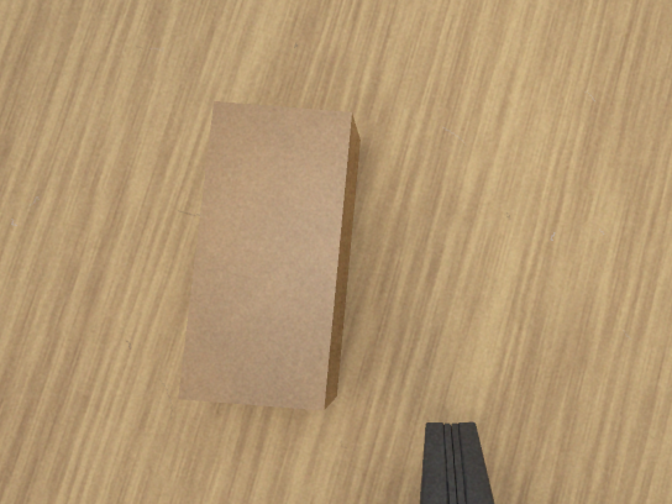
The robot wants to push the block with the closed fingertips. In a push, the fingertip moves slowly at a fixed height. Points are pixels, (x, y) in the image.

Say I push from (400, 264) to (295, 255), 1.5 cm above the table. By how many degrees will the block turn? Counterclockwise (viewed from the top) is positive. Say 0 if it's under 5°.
0

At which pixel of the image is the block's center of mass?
(278, 256)
